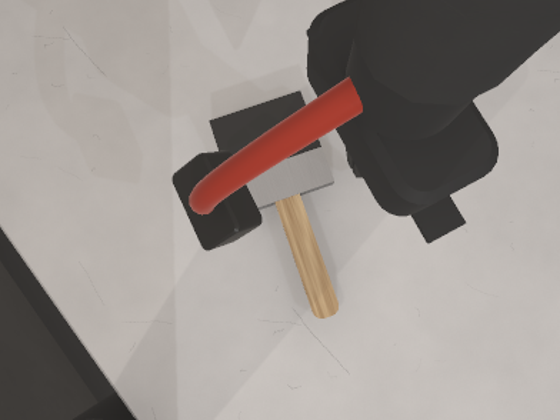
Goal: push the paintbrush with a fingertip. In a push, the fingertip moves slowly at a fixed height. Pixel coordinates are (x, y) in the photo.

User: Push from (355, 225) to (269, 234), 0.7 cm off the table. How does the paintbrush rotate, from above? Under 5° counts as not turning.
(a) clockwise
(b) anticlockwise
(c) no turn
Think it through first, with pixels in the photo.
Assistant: In the photo, it goes mostly left.
The center of mass is at (281, 182).
The push's line passes below the center of mass.
Pushing left, below the center of mass, turns it clockwise.
Answer: a
